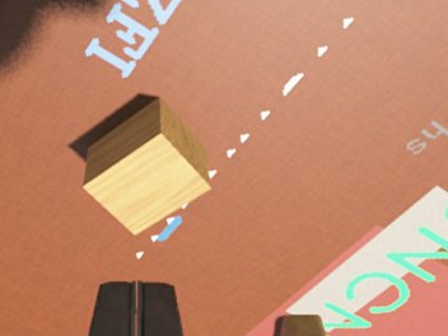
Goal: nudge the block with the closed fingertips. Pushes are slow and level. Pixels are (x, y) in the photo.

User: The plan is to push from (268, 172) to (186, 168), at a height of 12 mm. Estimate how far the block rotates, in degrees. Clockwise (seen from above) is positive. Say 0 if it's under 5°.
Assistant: 0
